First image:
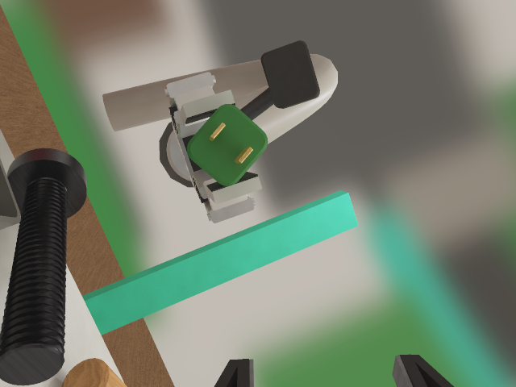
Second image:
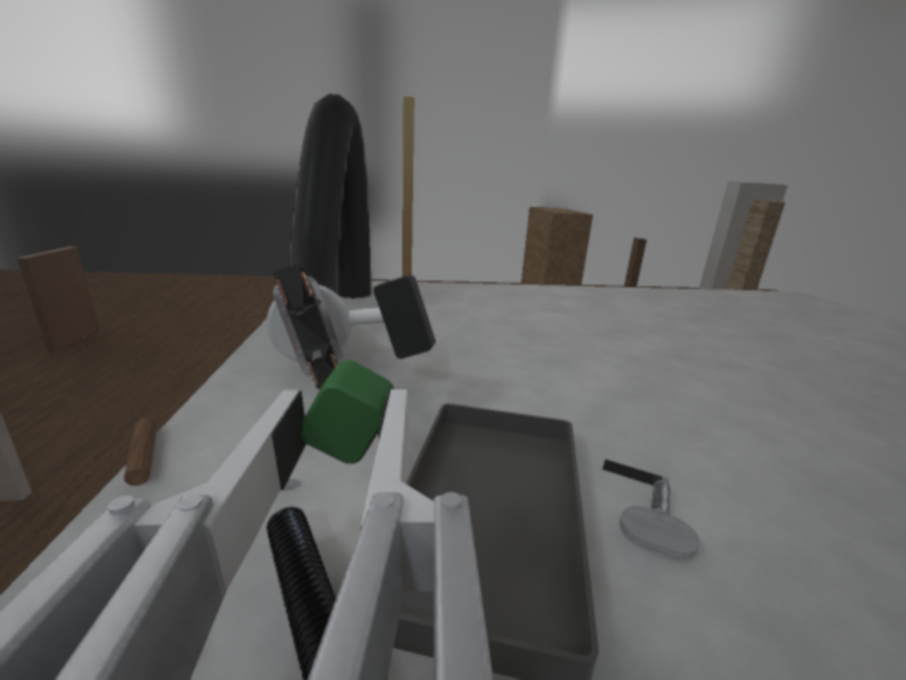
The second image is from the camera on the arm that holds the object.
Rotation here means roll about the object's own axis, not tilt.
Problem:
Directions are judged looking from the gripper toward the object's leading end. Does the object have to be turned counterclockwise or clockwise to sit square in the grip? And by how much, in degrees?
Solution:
31° counterclockwise

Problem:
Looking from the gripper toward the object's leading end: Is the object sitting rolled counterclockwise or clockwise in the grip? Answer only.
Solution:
Clockwise

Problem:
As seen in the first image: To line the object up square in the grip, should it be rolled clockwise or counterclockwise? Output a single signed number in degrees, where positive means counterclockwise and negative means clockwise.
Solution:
-31

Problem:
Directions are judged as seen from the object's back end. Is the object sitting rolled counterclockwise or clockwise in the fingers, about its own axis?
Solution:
Clockwise
